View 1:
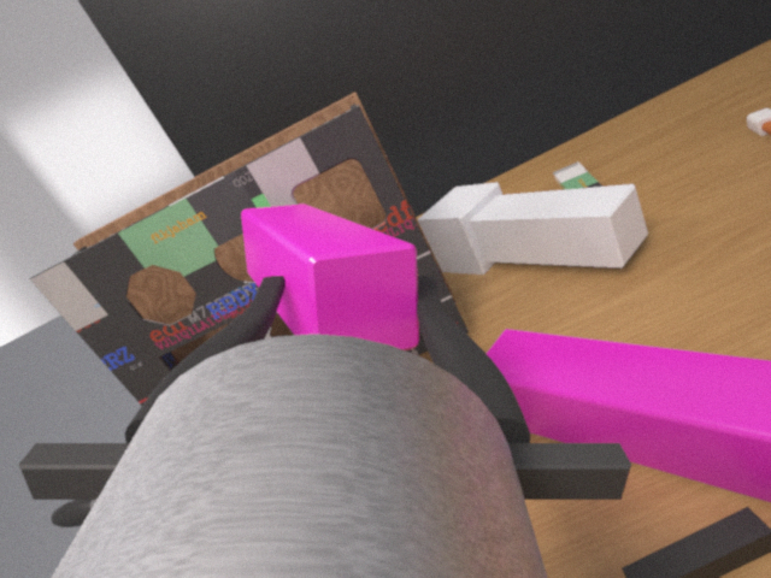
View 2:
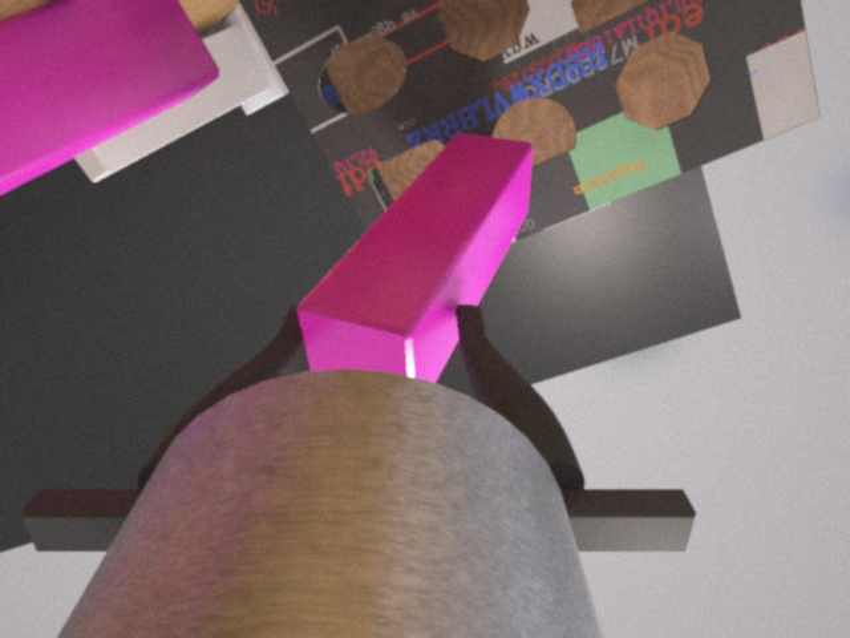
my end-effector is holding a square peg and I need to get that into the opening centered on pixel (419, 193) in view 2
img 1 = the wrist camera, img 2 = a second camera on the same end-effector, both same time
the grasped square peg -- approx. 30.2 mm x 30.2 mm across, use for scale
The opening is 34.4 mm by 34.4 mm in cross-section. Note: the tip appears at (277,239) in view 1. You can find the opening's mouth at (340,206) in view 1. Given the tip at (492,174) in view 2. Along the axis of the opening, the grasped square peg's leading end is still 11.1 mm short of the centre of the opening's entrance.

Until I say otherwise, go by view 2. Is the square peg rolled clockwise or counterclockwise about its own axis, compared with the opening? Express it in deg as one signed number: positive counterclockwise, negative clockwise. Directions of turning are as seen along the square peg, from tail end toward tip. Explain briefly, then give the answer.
Across its tip, its midline runs from (458,169) to (528,179)
Matched to the opening, that would run from (461,184) to (525,163)
So it's rolled about 26° clockwise
=> -26
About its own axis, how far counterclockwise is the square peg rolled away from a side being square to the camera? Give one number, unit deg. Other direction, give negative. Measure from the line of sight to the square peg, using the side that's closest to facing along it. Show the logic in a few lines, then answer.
Across its tip, its midline runs from (458,169) to (528,179)
Square to the camera, that would run from (462,153) to (521,195)
So it's rolled about 30° counterclockwise
=> +30
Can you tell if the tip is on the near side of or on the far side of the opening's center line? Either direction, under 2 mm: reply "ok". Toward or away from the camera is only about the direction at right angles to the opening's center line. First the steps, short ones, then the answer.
View 2: tip at (492,174), opening at (419,193)
View 1: tip at (277,239), opening at (340,206)
Let g be the gap along the axis, d the offset away from view 2's camera, and s the offset to the right in view 2
s ≈ 28.1 mm
In view 2 it looks -13.7 mm out along the axis: 0.31 g + 0.93 d - 0.18 s = -13.7
In view 1 it looks 14.4 mm out along the axis: 0.28 g - 0.96 d - 0.04 s = 14.4
Solving: g = 11.0 mm, d = -13.0 mm
=> near side
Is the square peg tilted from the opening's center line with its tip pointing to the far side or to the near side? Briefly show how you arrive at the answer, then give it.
Tip at (492,174)
50 mm back along its center line: (446,239)
If it were straight, that would be at (497,220)
The difference has a component of 27.1 px to the far side
At about 3.01 px/mm, that's 27.1 / 3.01 = 9.0 mm
Its tail end leans asin(9.0 / 50) = 10° that way, so its tip points to the near side
=> near side
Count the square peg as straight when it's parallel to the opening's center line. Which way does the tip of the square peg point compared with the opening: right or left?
Right
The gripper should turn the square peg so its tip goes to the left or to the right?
So the tip goes to the left.
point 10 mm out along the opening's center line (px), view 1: (340,212)
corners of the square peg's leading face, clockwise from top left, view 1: (243,211), (305,206), (310,265), (250,273)
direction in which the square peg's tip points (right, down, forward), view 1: [-0.39, -0.23, 0.89]
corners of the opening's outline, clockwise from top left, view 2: (363,173), (439,136), (474,213), (401,244)
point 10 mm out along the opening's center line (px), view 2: (417,201)
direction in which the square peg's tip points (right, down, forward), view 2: [0.39, -0.59, 0.71]
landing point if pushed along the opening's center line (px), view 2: (491,166)
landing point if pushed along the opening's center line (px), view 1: (280,231)
